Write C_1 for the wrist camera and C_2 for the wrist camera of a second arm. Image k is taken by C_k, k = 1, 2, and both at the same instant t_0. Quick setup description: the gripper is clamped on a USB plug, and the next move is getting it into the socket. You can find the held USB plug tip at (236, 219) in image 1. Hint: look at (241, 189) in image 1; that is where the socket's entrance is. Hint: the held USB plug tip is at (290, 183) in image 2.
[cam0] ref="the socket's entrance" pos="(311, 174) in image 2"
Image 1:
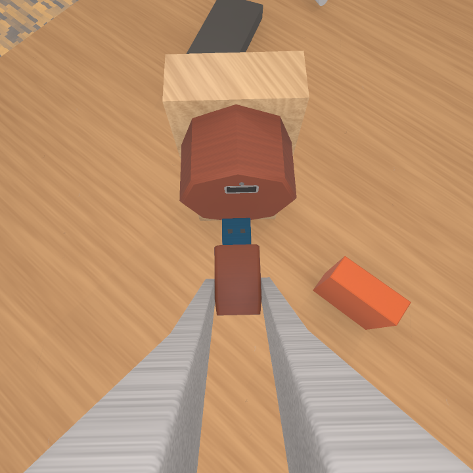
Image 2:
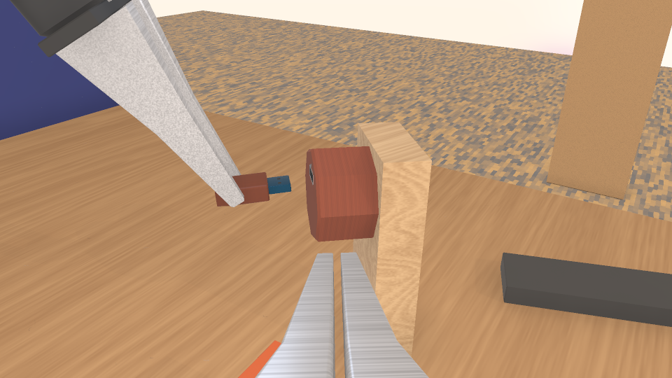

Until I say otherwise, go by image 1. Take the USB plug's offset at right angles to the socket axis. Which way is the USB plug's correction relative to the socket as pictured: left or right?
Right

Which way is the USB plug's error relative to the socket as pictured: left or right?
Left

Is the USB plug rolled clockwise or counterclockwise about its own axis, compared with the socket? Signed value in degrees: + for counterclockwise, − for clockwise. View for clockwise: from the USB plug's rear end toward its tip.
0

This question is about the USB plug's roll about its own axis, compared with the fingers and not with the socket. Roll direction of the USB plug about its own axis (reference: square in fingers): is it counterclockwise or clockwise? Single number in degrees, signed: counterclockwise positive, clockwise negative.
0

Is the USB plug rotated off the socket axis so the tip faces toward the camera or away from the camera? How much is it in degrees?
5° toward

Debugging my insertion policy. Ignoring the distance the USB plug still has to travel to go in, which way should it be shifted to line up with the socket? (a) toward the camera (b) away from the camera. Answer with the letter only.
a

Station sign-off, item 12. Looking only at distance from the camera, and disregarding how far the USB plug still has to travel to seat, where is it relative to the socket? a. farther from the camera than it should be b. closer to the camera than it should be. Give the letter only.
a
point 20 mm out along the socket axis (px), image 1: (242, 234)
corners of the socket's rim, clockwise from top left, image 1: (226, 187), (256, 186), (256, 191), (226, 192)
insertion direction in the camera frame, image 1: [-0.02, -0.95, 0.32]
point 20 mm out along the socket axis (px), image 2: (273, 176)
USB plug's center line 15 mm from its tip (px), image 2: (262, 186)
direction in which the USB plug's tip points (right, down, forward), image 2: [0.98, -0.13, 0.13]
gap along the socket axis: 1.1 cm
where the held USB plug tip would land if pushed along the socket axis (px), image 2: (310, 182)
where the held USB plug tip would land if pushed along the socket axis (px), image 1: (235, 195)
